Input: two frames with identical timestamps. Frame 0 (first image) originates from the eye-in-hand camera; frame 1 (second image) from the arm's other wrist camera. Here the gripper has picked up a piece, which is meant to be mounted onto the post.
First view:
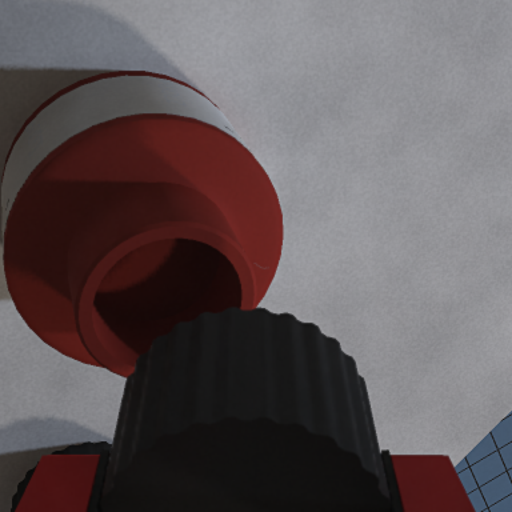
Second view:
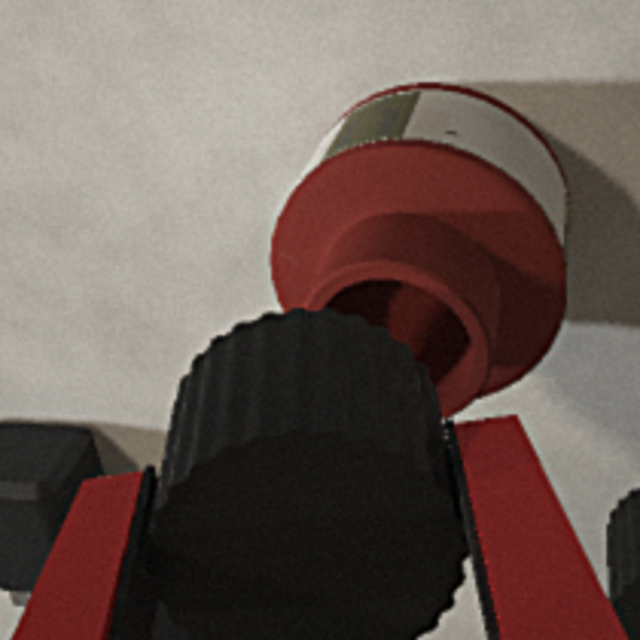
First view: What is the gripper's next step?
Tilt the piece's rear end 15° to the right and 6° further from the camera, pivoting on its leading end. Shift the piece 5.0 mm to the left and 6.6 mm nearer to the camera. Then guide it straight on.
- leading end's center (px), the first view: (245, 414)
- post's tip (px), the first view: (168, 306)
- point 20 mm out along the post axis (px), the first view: (194, 380)
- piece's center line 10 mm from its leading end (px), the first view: (245, 463)
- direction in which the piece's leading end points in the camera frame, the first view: [0.00, -0.34, 0.94]
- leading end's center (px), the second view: (306, 422)
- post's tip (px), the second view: (392, 348)
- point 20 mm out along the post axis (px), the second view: (365, 436)
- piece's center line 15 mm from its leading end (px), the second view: (307, 507)
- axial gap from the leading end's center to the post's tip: 23.3 mm
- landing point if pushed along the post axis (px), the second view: (346, 321)
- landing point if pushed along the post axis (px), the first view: (208, 325)
